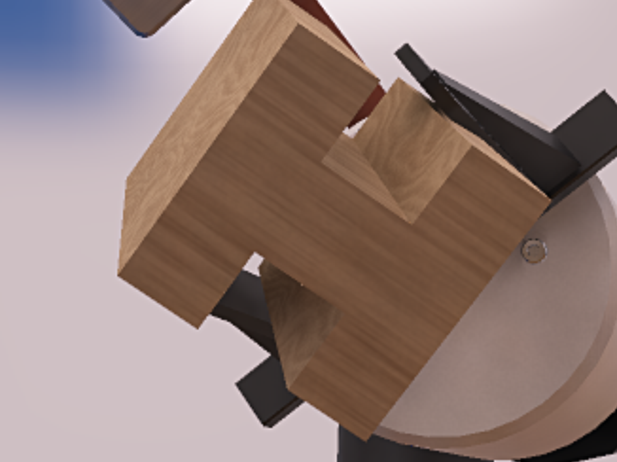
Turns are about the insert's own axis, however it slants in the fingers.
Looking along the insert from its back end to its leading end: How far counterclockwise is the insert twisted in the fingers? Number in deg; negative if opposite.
-13.9
